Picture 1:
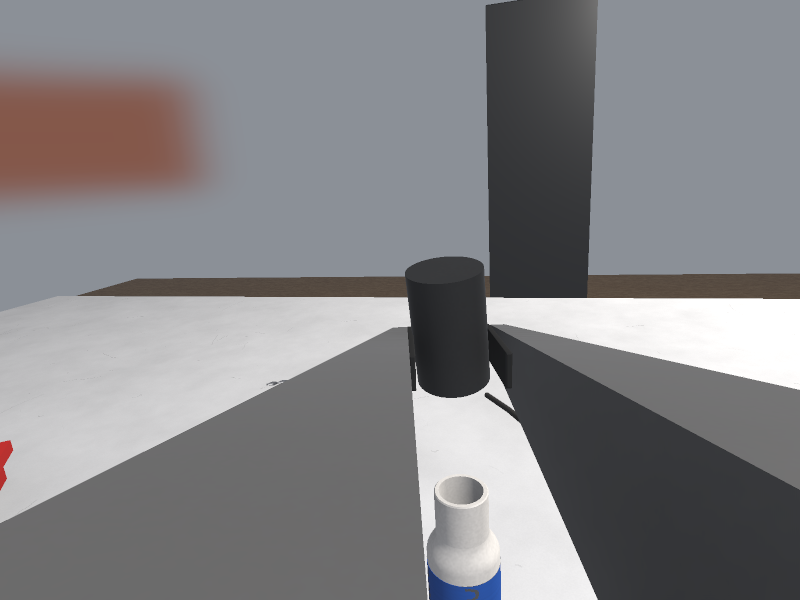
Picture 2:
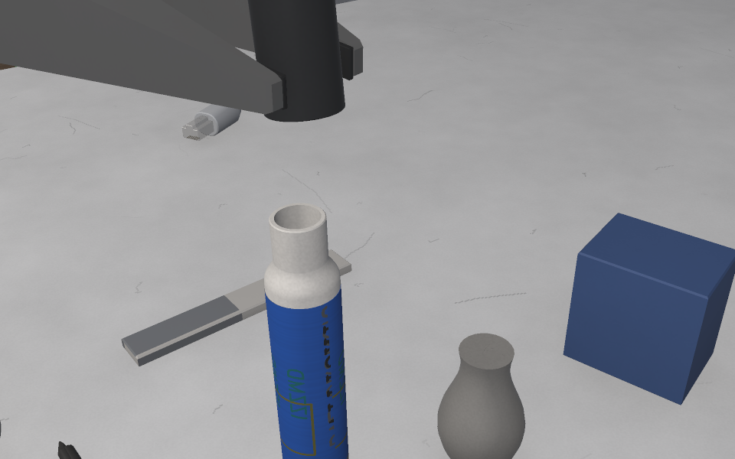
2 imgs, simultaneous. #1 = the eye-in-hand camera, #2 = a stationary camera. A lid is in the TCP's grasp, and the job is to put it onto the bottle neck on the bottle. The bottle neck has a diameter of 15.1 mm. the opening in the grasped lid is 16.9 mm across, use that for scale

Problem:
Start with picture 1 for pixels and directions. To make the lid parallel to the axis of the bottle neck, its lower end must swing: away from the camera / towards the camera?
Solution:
towards
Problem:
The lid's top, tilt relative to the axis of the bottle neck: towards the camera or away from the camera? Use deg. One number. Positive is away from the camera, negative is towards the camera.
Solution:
-8.6
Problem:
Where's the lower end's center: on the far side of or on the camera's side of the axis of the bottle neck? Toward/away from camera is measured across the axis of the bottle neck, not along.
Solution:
far side
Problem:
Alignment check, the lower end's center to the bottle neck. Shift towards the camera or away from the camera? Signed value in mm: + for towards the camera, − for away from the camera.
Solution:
5.1
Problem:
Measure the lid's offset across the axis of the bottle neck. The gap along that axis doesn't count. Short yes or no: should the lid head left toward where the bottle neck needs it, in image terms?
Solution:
No
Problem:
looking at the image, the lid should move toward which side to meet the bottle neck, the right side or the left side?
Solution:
the right side
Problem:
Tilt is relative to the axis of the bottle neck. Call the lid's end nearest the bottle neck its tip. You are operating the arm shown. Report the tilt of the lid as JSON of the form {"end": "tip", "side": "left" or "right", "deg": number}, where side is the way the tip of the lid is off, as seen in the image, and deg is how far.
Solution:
{"end": "tip", "side": "right", "deg": 2.6}
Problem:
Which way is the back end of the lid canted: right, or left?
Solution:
It's canted left.
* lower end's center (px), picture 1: (453, 377)
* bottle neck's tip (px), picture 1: (460, 489)
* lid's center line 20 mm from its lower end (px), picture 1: (447, 311)
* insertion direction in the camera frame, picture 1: [0.06, 0.97, 0.25]
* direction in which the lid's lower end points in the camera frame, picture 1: [0.12, 0.91, 0.39]
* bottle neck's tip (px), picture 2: (297, 216)
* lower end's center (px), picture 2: (304, 110)
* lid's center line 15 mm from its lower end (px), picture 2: (297, 47)
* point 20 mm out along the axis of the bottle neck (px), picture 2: (292, 148)
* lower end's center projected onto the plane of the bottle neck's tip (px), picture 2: (312, 223)
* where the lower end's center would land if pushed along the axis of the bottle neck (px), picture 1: (457, 478)
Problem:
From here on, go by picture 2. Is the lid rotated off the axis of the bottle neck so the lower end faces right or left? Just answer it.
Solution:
right
